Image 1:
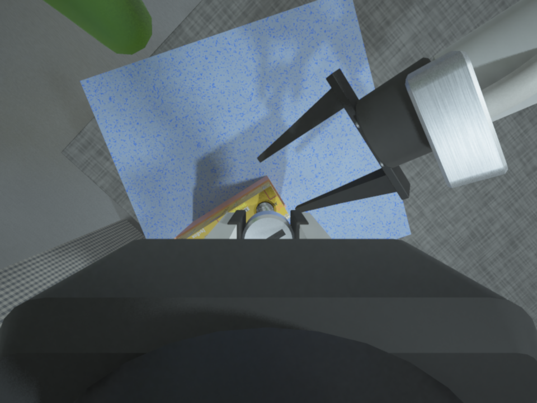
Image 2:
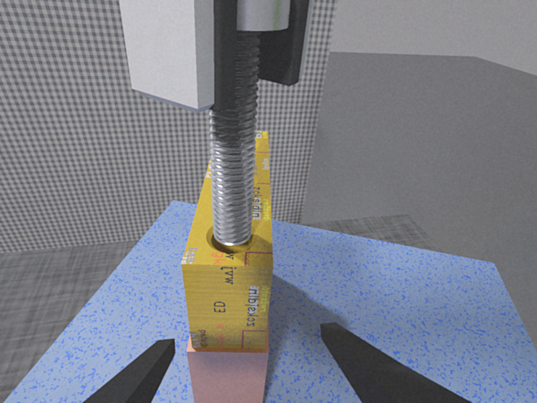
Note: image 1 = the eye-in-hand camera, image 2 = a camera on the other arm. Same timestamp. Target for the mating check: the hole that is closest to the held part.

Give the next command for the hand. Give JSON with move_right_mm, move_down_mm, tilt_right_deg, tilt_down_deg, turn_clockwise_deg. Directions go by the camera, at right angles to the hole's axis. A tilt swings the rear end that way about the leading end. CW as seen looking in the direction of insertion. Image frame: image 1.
{"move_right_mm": 0.0, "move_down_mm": 0.3, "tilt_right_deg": 0, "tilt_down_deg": 0, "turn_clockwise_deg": 0}
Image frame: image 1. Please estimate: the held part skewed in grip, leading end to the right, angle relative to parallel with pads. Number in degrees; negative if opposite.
-2
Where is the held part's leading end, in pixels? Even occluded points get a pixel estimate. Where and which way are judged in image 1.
[265, 210]
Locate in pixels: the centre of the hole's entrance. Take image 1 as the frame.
[265, 210]
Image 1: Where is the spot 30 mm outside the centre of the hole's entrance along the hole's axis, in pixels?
[265, 217]
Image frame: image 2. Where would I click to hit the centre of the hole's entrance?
[231, 235]
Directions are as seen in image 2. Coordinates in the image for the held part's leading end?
[232, 233]
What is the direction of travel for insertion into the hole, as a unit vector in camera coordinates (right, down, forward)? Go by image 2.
[-0.07, 0.81, 0.58]
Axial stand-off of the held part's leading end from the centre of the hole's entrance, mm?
1.2 mm
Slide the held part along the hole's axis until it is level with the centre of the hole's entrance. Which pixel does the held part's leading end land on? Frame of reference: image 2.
[232, 236]
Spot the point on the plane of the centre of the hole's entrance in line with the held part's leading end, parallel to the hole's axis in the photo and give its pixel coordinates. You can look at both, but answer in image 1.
[265, 210]
